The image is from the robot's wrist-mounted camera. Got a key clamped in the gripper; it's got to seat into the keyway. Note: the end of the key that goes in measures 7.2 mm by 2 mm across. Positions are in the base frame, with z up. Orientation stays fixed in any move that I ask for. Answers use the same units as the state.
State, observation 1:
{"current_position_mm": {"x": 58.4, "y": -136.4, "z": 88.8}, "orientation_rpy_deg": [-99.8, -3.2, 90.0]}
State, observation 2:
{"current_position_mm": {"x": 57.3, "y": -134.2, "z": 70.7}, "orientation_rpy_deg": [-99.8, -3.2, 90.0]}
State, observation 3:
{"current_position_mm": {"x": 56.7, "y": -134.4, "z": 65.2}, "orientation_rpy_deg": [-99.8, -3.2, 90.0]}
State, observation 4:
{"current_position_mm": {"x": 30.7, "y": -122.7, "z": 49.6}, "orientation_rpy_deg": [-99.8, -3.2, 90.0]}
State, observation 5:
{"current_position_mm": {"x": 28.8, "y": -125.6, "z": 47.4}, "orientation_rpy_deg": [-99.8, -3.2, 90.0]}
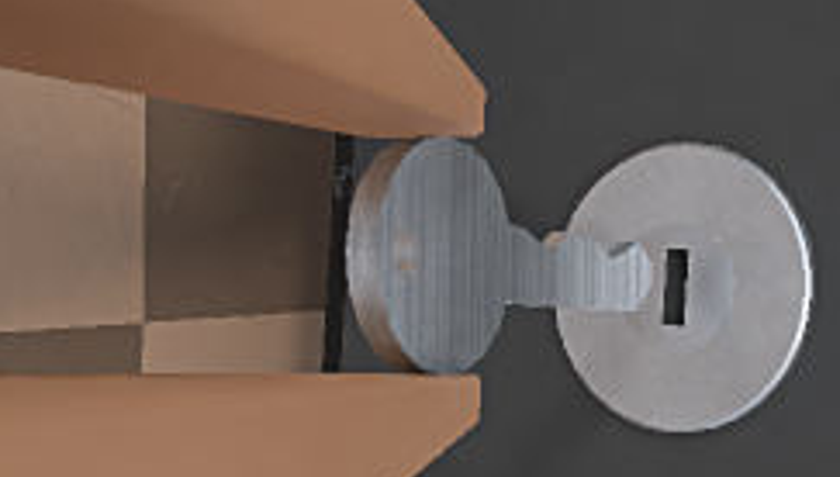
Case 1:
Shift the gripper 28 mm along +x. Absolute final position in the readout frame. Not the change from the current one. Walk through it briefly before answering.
Now at {"x": 28.8, "y": -125.6, "z": 47.4}
Move by {"x": 28.0, "y": 0.0, "z": 0.0}
x: 28.8 + 28.0 = 56.8
y: -125.6 + 0.0 = -125.6
z: 47.4 + 0.0 = 47.4
So: {"x": 56.8, "y": -125.6, "z": 47.4}
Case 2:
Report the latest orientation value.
[-99.8, -3.2, 90.0]
